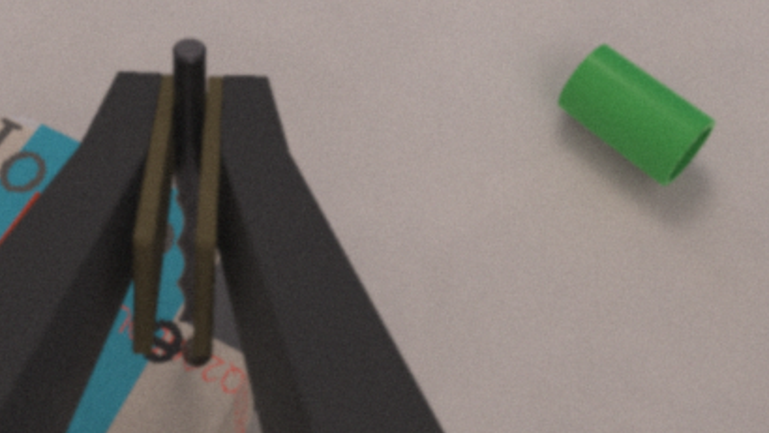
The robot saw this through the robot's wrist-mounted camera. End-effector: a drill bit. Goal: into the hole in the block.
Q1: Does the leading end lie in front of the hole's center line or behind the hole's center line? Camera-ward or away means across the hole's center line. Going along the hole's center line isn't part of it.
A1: behind

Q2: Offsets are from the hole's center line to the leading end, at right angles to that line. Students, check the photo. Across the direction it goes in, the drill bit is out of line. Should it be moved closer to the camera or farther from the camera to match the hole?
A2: Closer

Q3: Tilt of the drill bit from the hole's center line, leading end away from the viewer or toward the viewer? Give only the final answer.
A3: toward

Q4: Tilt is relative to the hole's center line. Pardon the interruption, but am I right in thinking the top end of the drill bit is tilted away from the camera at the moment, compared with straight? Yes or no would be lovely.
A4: Yes

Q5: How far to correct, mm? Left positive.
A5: -1 mm

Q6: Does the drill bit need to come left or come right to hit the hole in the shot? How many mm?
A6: Right, 1 mm

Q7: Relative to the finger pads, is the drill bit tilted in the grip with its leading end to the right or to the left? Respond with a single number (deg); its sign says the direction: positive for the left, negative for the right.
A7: 0

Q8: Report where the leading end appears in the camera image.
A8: [189, 314]

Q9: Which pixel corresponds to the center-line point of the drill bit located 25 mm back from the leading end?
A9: [189, 214]

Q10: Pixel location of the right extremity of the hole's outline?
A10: [213, 348]

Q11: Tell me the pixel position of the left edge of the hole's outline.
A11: [181, 352]

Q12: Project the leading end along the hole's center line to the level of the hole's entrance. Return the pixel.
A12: [191, 336]
